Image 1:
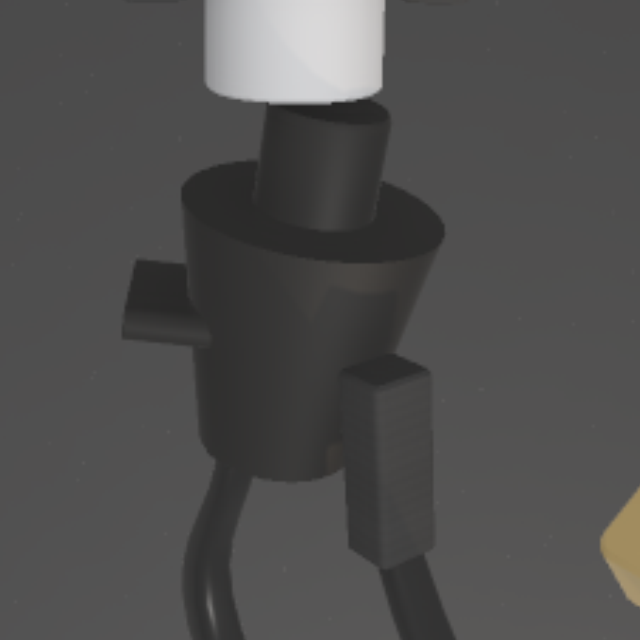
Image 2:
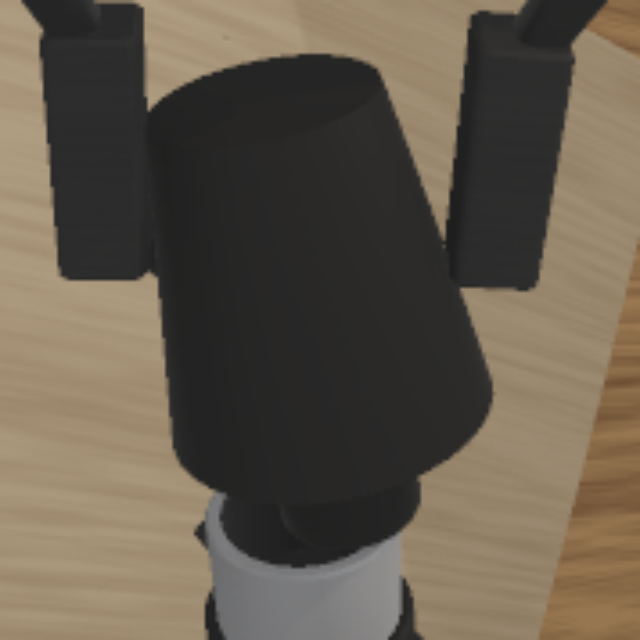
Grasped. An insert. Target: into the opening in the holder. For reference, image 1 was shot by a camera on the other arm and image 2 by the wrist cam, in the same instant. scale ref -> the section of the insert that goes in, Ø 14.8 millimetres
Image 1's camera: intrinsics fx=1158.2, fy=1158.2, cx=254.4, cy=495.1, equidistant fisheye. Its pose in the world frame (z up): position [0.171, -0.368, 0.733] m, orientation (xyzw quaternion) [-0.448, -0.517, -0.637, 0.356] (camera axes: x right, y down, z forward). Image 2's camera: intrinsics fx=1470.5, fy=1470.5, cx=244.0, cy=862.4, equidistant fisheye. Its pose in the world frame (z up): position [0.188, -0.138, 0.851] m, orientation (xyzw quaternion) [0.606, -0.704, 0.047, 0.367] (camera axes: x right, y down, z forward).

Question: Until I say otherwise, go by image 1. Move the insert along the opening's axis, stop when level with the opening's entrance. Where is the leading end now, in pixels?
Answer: (330, 92)

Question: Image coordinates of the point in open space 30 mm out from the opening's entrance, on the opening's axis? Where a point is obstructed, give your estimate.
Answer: (291, 317)

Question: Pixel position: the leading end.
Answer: (330, 104)

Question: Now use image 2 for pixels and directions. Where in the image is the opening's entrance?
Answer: (302, 511)

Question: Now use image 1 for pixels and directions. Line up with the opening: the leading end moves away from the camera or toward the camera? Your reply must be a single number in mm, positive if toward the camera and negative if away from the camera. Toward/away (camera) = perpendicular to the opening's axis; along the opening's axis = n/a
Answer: -3.4

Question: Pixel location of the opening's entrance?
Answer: (294, 86)

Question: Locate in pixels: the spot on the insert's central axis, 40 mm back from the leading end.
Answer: (282, 396)

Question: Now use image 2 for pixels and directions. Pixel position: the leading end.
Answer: (352, 508)

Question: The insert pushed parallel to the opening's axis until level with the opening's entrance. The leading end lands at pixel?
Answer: (352, 518)

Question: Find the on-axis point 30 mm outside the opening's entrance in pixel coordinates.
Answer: (284, 270)

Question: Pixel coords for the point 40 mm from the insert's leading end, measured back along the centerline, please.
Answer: (276, 161)

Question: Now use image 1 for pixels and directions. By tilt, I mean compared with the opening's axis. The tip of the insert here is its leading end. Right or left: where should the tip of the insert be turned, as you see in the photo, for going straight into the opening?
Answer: left

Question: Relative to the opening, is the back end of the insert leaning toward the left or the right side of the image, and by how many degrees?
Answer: Toward the left side, 8 degrees

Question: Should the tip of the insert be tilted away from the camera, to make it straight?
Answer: Yes

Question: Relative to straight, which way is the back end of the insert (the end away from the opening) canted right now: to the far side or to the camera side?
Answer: Far side
